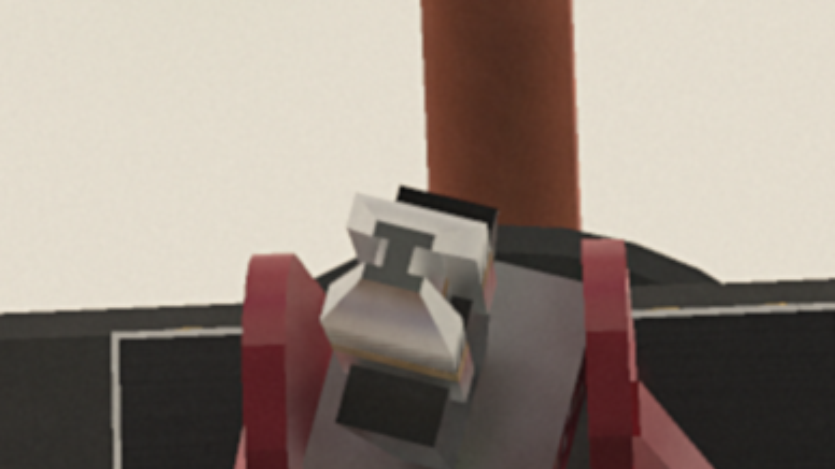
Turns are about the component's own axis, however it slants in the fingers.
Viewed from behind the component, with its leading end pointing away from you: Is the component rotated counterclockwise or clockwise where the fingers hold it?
Counterclockwise

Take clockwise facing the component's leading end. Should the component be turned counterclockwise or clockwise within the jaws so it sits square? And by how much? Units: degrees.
Counterclockwise, 17°
